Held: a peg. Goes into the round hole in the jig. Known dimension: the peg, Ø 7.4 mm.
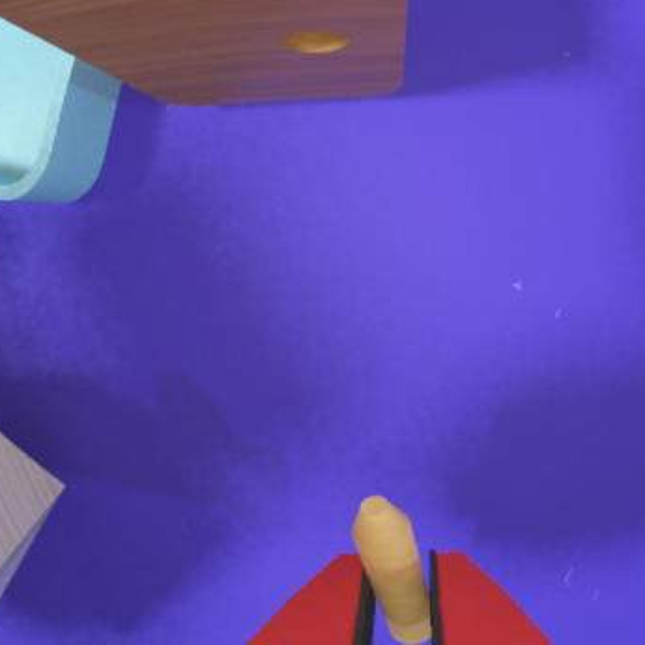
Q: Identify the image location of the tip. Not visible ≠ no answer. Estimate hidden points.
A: (374, 506)
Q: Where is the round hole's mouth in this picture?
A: (314, 42)
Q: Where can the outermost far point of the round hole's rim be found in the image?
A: (315, 52)
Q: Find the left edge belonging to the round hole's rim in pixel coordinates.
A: (281, 43)
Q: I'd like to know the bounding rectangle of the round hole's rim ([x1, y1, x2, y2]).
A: [280, 30, 347, 52]
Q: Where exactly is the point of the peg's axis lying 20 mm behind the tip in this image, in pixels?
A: (400, 589)
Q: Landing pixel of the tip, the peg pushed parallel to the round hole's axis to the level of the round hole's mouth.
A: (356, 40)
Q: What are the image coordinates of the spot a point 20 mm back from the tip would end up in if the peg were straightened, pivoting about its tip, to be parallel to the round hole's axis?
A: (381, 623)
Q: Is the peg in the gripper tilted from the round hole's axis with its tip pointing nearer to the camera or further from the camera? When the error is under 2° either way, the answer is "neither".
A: nearer
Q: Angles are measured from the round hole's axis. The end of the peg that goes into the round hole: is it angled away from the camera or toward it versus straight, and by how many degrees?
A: Toward the camera, 18°
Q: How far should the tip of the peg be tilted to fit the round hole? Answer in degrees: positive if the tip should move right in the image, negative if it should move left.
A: +10°
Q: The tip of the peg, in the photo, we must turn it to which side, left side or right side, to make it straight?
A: right
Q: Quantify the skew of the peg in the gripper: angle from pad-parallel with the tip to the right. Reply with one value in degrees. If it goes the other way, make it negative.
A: -7
